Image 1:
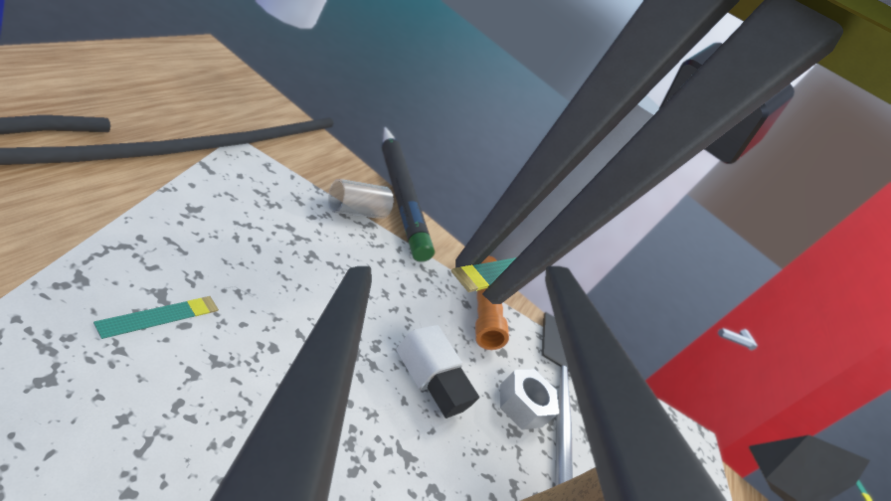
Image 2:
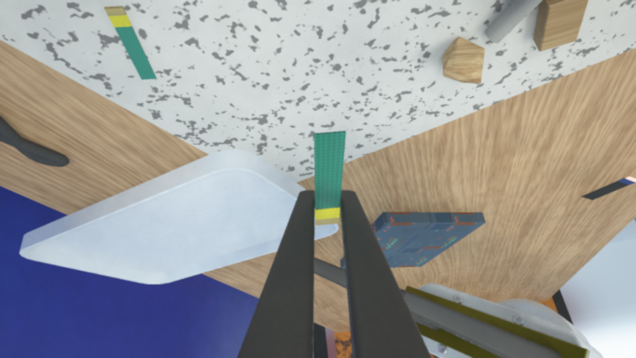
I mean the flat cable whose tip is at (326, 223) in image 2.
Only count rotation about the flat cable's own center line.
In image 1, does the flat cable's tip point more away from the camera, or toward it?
Toward
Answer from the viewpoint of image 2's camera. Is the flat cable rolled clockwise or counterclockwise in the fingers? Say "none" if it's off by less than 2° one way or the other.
Counterclockwise
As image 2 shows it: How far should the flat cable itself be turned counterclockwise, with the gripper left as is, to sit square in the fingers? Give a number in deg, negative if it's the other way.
-6
